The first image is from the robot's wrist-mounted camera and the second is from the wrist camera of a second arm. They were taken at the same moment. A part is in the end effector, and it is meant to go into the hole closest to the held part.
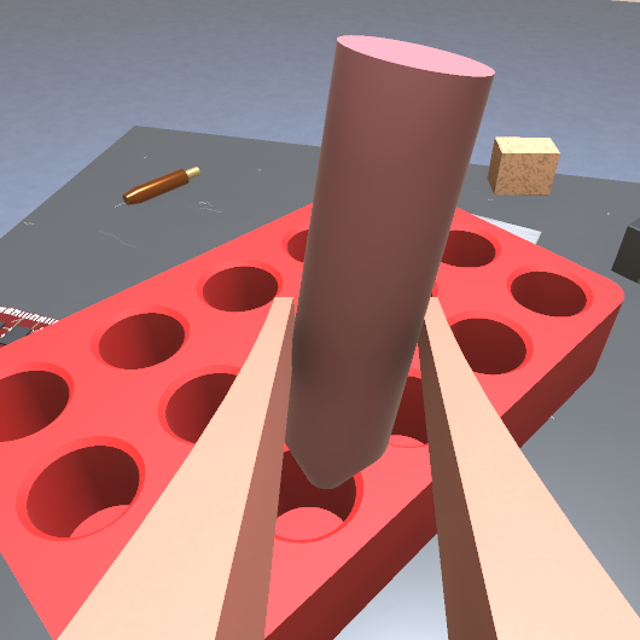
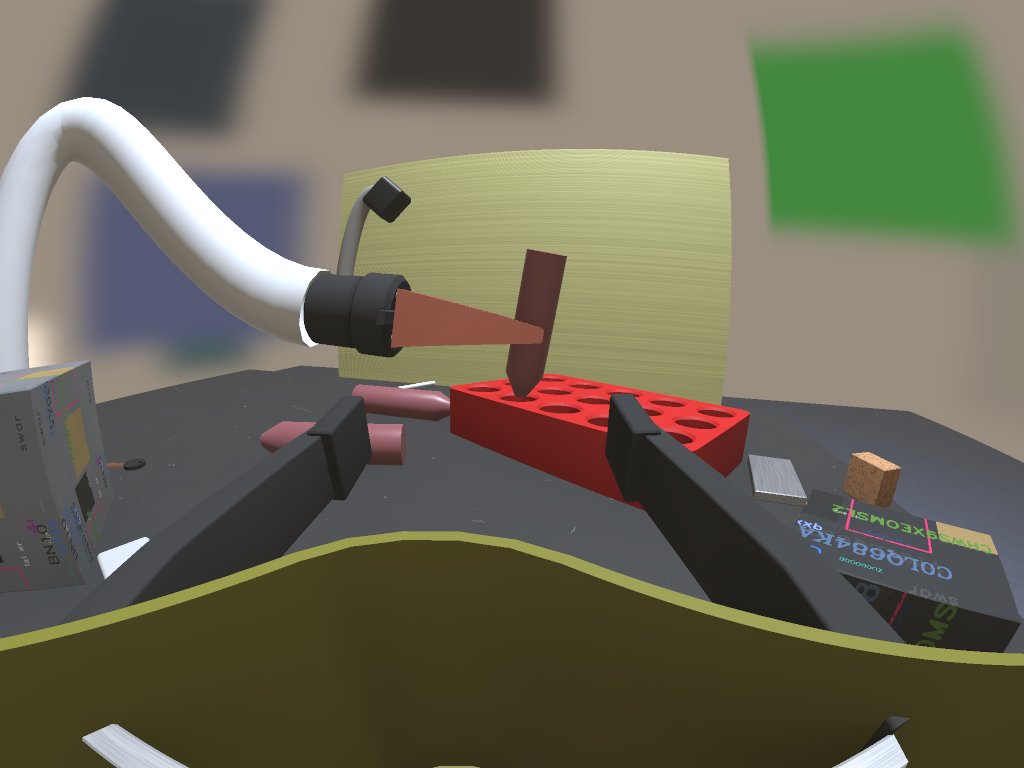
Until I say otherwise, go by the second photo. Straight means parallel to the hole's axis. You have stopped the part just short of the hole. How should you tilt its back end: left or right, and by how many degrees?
Left, 8°
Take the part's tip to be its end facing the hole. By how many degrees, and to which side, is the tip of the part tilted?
8° to the left
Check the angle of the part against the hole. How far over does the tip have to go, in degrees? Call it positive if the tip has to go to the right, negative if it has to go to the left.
+8°
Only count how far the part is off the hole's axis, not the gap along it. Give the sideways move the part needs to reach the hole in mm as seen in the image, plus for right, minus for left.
-1.7 mm
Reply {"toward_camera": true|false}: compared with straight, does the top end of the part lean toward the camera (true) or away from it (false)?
{"toward_camera": true}
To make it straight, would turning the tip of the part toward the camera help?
Yes
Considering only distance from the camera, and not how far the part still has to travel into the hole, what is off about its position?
It is too close to the camera
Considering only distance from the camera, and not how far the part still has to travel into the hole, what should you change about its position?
Move it farther from the camera
